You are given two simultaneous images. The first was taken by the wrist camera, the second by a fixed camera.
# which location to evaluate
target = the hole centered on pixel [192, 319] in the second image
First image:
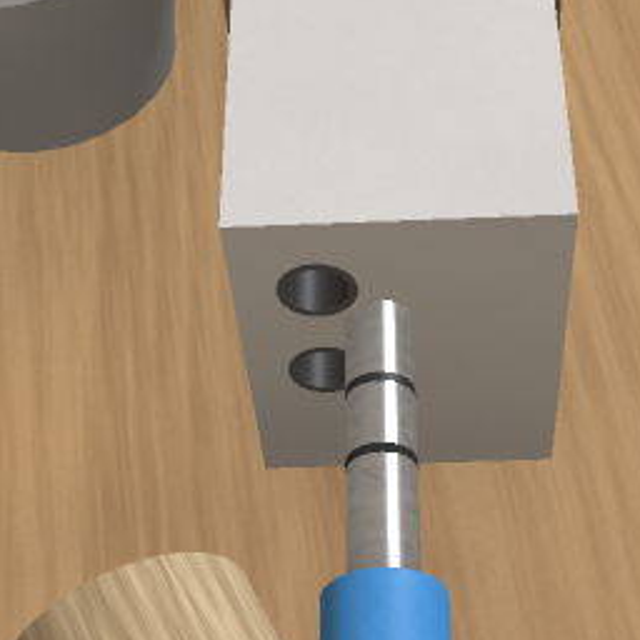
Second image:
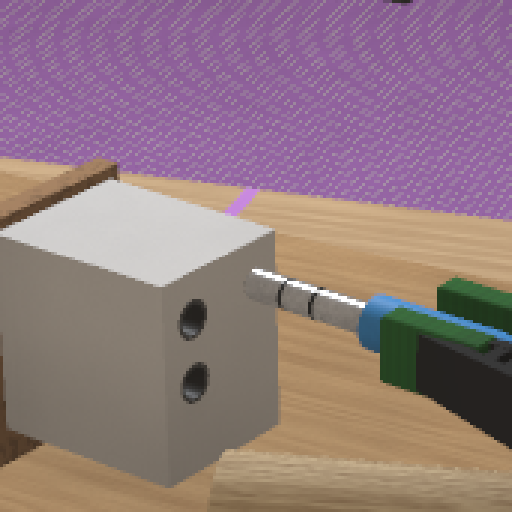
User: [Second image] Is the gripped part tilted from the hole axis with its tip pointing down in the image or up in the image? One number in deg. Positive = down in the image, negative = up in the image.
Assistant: 0
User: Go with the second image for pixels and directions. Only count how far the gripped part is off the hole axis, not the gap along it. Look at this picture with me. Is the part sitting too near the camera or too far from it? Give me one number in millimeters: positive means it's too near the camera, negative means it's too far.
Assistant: -1 mm
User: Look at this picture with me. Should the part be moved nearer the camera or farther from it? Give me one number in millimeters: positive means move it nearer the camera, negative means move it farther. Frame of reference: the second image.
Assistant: +1 mm
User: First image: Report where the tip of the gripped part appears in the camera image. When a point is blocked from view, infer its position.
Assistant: (378, 313)
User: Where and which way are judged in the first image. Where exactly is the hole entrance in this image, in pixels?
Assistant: (317, 290)
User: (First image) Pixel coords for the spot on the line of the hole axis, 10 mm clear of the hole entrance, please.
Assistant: (316, 370)
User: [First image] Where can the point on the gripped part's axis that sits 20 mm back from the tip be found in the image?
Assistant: (382, 495)
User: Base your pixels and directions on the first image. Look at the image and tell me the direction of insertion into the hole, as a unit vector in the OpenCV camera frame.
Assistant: [-0.02, -0.85, 0.52]
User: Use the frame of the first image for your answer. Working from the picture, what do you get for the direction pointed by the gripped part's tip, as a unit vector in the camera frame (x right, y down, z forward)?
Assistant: [-0.02, -0.85, 0.52]
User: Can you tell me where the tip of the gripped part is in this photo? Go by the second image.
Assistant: (251, 282)
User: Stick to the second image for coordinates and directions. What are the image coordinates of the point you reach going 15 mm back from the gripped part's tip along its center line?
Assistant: (312, 302)
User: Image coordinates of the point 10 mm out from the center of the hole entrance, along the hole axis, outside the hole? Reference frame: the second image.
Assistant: (232, 333)
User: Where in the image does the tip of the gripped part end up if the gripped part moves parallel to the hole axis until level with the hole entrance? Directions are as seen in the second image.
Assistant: (212, 270)
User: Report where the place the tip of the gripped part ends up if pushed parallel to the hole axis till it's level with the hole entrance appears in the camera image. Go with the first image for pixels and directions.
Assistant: (377, 234)
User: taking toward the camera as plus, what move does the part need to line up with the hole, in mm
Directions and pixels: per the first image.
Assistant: -8 mm
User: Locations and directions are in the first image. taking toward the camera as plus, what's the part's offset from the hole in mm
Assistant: +8 mm
